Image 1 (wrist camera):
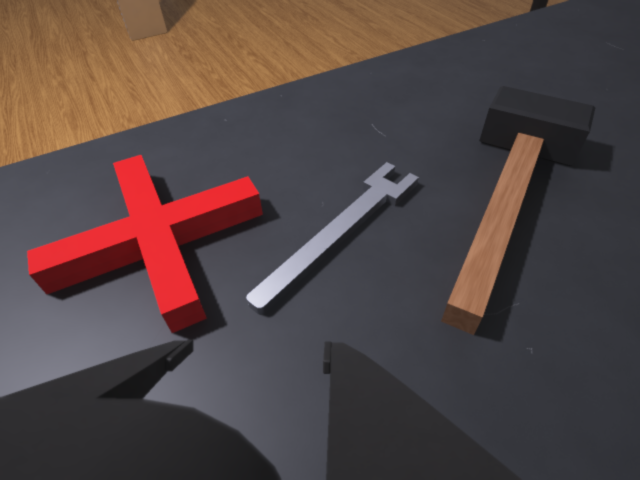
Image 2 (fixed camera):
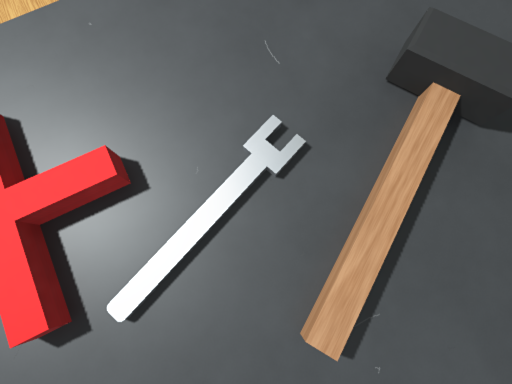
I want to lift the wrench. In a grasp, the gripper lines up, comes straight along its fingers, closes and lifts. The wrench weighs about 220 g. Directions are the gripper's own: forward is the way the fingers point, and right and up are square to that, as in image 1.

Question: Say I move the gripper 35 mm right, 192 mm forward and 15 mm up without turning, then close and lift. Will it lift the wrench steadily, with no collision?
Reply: No.

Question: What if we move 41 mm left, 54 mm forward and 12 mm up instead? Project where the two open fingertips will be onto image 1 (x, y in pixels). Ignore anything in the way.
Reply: (147, 285) and (243, 286)

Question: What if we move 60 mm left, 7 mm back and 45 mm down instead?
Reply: (20, 475) and (151, 478)
